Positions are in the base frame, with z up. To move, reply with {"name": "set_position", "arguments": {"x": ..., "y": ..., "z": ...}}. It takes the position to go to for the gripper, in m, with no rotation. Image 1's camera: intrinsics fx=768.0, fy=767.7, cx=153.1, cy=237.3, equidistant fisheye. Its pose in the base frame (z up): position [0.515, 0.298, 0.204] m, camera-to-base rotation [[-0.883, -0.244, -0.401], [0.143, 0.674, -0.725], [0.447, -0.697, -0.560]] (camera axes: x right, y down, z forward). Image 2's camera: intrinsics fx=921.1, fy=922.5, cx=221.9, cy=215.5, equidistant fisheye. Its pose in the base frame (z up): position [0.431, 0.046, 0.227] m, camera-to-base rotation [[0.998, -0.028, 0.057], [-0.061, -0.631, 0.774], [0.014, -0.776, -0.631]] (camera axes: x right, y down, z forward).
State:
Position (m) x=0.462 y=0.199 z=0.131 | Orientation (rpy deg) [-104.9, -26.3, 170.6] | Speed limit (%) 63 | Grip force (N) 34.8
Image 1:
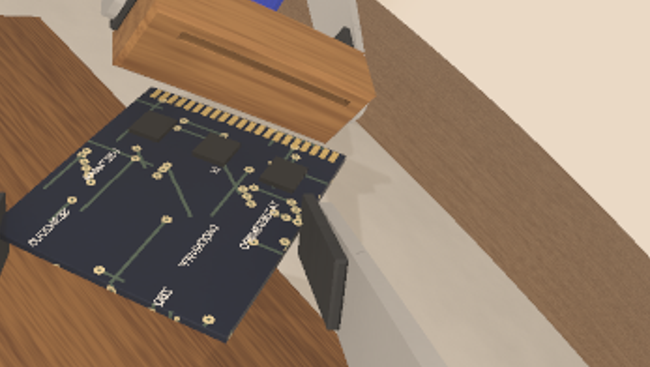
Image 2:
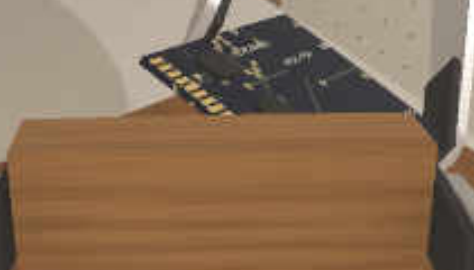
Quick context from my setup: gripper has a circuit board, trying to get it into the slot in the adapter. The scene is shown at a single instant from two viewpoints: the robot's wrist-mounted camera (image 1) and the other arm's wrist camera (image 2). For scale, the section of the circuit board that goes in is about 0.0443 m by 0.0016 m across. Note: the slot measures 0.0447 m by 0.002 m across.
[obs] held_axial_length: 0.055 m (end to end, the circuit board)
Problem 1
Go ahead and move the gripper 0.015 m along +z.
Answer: {"name": "set_position", "arguments": {"x": 0.462, "y": 0.199, "z": 0.146}}

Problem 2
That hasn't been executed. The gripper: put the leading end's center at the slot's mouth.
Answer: {"name": "set_position", "arguments": {"x": 0.456, "y": 0.187, "z": 0.138}}
